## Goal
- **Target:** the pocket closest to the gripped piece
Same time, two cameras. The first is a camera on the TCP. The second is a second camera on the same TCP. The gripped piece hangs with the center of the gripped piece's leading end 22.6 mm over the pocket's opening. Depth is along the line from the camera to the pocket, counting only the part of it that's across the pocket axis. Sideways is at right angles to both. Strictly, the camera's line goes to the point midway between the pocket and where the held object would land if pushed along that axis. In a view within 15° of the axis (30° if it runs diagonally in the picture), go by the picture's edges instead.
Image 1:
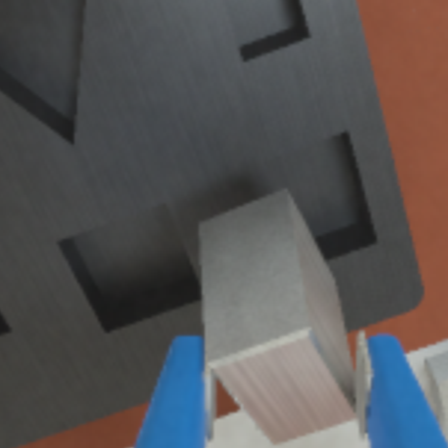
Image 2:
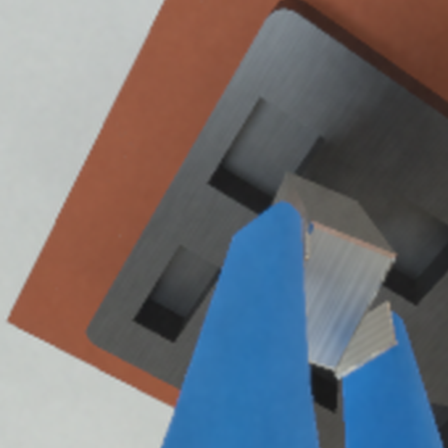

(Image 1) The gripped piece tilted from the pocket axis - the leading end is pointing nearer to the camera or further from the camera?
Nearer
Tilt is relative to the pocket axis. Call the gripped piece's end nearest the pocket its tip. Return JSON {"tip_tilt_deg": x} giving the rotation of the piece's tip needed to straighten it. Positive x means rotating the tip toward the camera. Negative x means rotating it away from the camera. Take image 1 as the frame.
{"tip_tilt_deg": -14}
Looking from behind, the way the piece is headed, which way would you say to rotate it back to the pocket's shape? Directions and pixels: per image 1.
Clockwise.
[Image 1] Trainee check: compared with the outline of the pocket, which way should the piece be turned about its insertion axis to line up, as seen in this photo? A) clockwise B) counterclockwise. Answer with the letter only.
A
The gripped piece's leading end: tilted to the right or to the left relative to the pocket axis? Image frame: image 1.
Right
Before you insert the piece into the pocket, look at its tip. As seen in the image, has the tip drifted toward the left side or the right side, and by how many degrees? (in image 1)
The right side, 8 degrees
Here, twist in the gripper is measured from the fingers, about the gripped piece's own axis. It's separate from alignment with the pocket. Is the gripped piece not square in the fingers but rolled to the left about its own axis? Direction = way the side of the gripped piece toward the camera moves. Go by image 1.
Yes
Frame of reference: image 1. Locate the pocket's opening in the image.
[323, 203]
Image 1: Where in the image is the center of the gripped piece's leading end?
[269, 251]
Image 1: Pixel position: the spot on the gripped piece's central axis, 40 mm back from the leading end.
[288, 384]
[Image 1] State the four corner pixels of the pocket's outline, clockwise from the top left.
[263, 161], [348, 130], [378, 243], [300, 270]
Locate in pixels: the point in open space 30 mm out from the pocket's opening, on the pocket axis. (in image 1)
[349, 254]
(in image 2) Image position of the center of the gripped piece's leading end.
[297, 236]
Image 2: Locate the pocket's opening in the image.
[264, 162]
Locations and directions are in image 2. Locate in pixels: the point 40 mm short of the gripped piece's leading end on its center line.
[322, 296]
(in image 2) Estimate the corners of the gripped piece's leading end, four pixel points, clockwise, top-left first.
[288, 175], [351, 201], [306, 292], [245, 270]
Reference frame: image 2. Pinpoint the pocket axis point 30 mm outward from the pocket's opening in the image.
[247, 206]
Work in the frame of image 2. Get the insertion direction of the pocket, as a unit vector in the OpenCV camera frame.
[0.08, -0.54, 0.84]
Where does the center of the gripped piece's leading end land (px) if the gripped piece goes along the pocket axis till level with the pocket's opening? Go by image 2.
[305, 200]
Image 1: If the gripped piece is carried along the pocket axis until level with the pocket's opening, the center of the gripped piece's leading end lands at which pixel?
[257, 213]
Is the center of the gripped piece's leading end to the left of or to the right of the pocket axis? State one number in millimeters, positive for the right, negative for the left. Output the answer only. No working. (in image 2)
14.8
